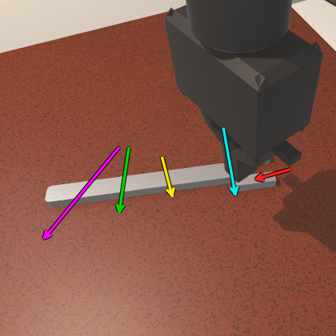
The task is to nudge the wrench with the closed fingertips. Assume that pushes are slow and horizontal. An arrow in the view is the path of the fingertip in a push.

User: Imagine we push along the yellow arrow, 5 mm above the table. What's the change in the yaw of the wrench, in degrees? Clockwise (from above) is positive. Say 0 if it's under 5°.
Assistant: -21
